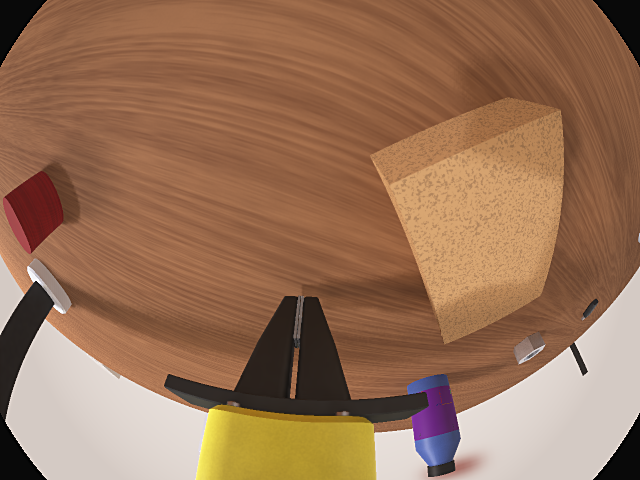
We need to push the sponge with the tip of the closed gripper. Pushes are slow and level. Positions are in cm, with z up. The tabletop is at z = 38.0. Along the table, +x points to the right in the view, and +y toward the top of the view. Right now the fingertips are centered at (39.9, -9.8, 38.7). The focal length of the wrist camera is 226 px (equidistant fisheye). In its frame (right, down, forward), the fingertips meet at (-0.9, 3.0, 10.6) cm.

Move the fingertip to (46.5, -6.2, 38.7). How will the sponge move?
It slides along with almost no turn.
